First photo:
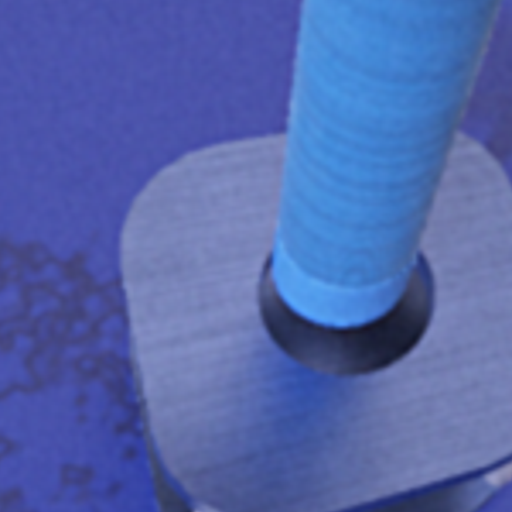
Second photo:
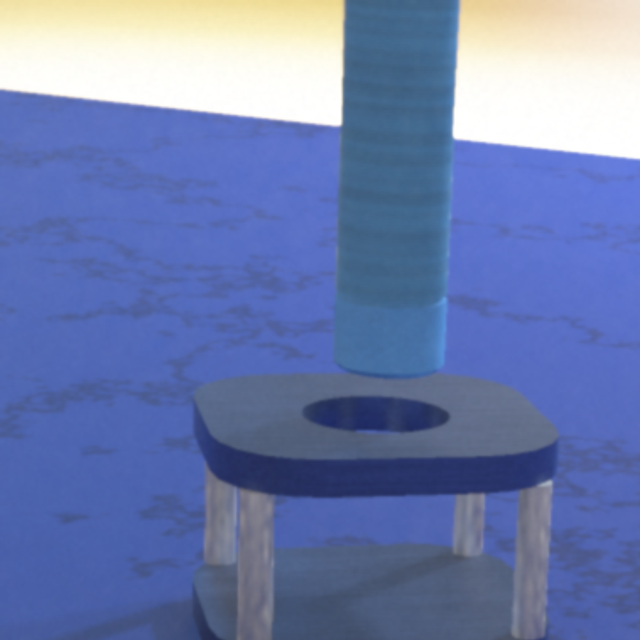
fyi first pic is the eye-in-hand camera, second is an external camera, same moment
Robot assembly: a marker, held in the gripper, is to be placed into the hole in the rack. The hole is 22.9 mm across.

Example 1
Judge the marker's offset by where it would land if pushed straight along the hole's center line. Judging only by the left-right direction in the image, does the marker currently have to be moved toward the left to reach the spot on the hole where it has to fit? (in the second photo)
Yes
